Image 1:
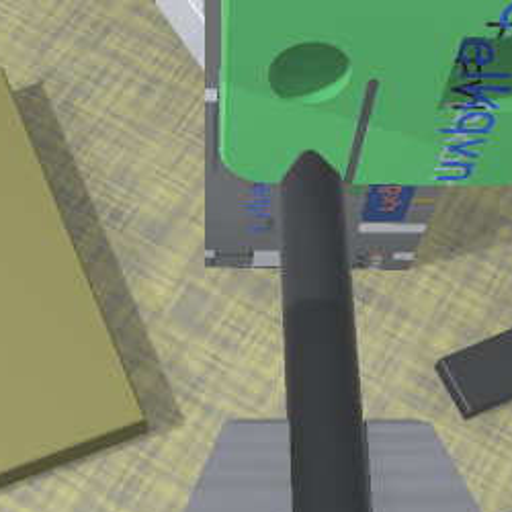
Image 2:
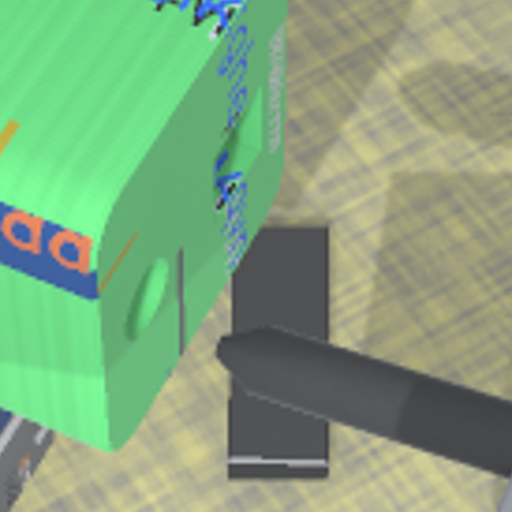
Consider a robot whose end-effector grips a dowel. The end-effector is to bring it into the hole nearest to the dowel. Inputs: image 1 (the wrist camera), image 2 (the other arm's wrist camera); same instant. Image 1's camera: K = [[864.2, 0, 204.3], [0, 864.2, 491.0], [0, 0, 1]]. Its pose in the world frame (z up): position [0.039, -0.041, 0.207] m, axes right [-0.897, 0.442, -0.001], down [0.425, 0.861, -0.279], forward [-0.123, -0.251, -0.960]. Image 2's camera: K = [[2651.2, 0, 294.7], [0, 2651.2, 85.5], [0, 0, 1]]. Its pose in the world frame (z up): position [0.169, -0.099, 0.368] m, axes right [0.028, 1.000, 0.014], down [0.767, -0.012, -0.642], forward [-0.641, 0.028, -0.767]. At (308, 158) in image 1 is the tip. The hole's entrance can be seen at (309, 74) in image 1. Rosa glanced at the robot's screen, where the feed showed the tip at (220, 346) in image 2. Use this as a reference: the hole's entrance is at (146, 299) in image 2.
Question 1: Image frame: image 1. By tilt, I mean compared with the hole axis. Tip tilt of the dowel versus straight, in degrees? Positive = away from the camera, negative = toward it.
+6°

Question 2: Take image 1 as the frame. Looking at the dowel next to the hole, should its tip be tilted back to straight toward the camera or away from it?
Its tip should be tilted back toward the camera.

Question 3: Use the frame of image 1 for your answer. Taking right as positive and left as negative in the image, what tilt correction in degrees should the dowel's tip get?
2°

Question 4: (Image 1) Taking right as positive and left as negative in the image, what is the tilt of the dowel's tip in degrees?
-2°

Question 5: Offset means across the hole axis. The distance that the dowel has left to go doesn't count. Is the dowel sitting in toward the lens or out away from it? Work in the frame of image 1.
out

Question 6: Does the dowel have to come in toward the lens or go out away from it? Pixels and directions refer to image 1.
in
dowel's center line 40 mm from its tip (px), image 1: (325, 440)
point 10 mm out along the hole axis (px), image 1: (310, 141)
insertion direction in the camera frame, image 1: [0.02, -0.96, 0.28]
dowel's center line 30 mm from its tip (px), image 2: (460, 423)
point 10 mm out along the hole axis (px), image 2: (224, 330)
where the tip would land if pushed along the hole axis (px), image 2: (148, 317)
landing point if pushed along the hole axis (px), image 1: (307, 96)

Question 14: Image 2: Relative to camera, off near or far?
Far
